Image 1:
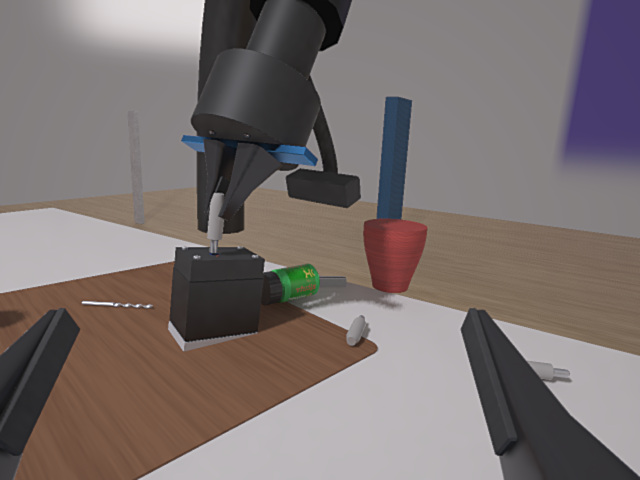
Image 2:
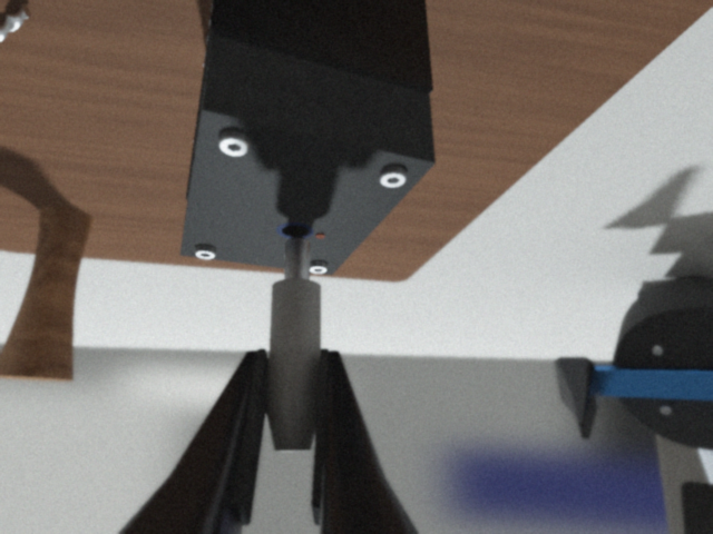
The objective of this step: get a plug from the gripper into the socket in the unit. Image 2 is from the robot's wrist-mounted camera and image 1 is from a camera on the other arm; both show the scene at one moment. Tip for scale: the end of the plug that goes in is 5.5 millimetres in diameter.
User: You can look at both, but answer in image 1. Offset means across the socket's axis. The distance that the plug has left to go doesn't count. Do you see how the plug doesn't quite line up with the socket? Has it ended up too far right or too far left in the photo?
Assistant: It's ended up too far left.
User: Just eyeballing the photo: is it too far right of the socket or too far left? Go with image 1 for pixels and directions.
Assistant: It's too far left.
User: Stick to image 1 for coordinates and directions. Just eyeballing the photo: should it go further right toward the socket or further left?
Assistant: It should go further right.
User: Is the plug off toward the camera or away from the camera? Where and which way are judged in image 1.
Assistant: toward the camera
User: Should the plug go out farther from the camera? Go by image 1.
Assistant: Yes
